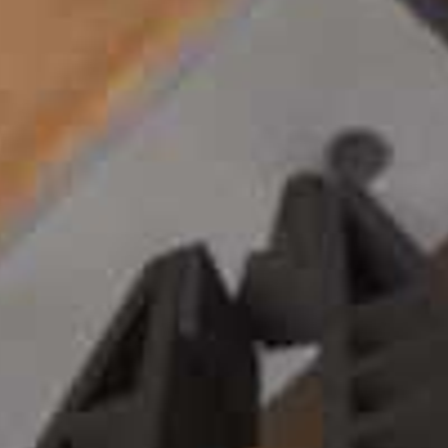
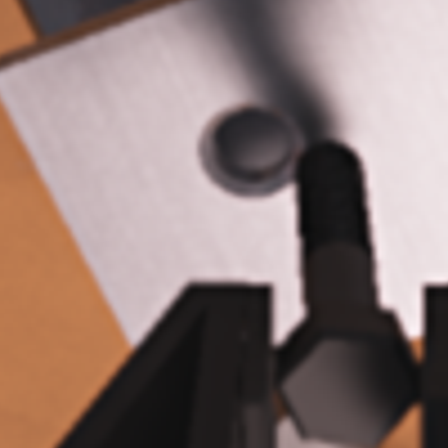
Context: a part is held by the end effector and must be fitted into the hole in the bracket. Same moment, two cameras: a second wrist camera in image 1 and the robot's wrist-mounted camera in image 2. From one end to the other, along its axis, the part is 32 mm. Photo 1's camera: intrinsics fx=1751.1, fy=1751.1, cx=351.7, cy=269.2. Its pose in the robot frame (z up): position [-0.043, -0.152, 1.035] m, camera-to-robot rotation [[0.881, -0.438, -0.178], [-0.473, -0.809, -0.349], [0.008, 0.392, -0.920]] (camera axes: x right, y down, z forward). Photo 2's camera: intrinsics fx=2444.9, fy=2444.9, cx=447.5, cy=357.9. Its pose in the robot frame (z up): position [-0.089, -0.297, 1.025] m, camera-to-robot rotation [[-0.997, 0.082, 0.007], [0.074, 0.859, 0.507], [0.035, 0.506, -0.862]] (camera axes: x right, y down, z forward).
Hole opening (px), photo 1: [358, 162]
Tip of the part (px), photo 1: [307, 195]
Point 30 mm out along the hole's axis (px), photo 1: [362, 265]
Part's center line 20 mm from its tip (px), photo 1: [292, 261]
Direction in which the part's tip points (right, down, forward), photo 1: [0.05, -0.38, 0.93]
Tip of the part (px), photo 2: [329, 170]
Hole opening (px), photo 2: [251, 151]
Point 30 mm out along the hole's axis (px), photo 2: [237, 336]
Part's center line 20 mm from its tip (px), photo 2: [341, 301]
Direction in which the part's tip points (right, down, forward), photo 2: [-0.09, -0.54, 0.84]
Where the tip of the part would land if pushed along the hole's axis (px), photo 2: [329, 150]
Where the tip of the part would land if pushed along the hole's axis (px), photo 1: [308, 183]
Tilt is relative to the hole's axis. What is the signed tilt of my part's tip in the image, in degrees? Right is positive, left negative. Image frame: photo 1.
4°
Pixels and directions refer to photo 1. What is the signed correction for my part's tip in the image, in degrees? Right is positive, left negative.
-4°
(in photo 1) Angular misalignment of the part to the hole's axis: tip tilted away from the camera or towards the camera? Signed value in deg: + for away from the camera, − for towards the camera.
1
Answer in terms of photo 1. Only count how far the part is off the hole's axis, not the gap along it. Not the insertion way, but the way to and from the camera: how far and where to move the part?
2.6 mm closer to the camera
